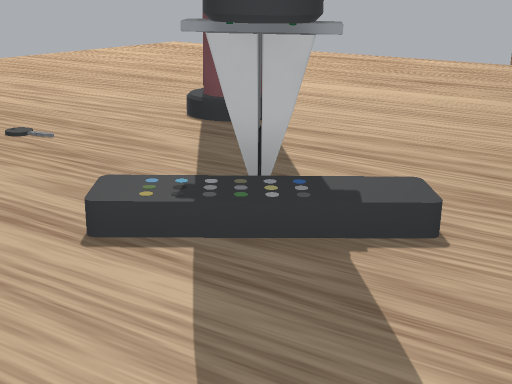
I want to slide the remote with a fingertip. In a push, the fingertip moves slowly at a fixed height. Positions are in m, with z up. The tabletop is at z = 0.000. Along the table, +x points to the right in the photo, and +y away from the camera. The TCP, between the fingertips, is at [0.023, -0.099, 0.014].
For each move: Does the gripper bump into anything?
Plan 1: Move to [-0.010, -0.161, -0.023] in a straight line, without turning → Yes
